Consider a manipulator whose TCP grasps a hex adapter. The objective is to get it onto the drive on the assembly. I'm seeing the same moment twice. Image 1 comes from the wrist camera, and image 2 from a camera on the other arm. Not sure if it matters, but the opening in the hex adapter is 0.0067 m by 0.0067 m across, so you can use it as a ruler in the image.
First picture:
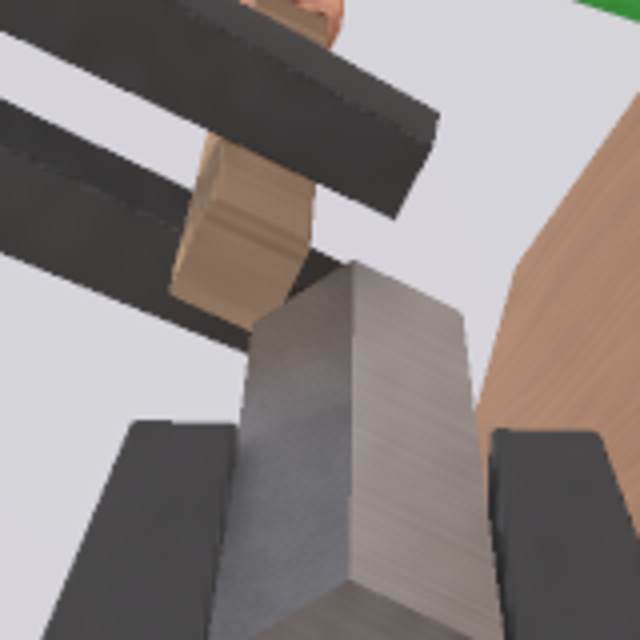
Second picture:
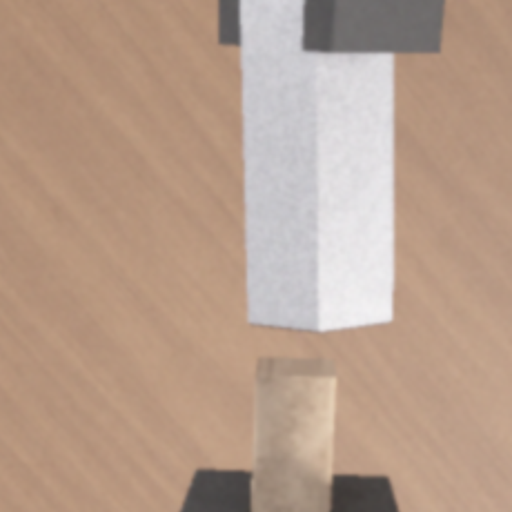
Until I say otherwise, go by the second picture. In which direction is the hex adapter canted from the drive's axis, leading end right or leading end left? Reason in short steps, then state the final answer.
Leading end at (320, 316)
20 mm back along its center line: (317, 76)
If it were straight, that would be at (330, 75)
The difference has a component of 12.7 px left
At about 12.32 px/mm, that's 12.7 / 12.32 = 1.0 mm
Its rear end leans asin(1.0 / 20) = 3° that way, so its leading end points right
=> Right
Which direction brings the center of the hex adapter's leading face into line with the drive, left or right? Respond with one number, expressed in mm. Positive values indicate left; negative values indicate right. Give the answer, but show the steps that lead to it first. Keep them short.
Leading end at (320, 316), drive at (295, 366)
Gap along the axis ≈ 2.4 mm
Pushed straight on, it lands at (319, 344)
Its miss has a component of 22.4 px right
Scale that way ≈ 12.08 px/mm
Offset = 22.4 / 12.08 = 1.9 mm
=> +1.9
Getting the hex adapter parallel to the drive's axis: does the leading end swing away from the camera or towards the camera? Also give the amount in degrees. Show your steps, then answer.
If it were straight, the hex adapter would be seen about 79° from end-on
It's seen about 78° from end-on
Its rear end leans 79 - 78 = 1° towards the camera, so its leading end points away from the camera
=> Towards, 1 degree
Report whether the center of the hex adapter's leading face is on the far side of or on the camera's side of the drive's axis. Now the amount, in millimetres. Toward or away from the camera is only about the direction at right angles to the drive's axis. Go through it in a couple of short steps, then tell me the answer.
The second picture: leading end at (320, 316), drive at (295, 366)
The first picture: leading end at (360, 373), drive at (239, 268)
Let g be the gap along the axis, d the offset away from the second picture's camera, and s the offset to the right in the second picture
s ≈ 1.9 mm
In the second picture it looks 4.4 mm out along the axis: 0.97 g + 0.23 d = 4.4
In the first picture it looks 7.8 mm across the axis (right is positive): 0.96 d - 0.28 s = 7.8
Solving: g = 2.5 mm, d = 8.7 mm
=> Far side, 8.7 mm
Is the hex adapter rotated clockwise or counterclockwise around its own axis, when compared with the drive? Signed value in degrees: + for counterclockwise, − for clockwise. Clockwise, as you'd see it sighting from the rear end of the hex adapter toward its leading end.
-1
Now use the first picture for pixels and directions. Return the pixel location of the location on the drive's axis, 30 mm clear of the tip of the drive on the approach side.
(206, 465)
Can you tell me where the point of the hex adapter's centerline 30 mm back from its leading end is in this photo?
(359, 563)
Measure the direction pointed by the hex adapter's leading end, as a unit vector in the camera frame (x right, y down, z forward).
[0.08, -0.30, 0.95]
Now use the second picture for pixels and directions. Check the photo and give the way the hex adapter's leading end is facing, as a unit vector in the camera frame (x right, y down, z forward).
[0.04, 0.96, 0.29]
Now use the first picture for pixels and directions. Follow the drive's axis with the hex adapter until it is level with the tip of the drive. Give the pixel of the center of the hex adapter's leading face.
(360, 358)
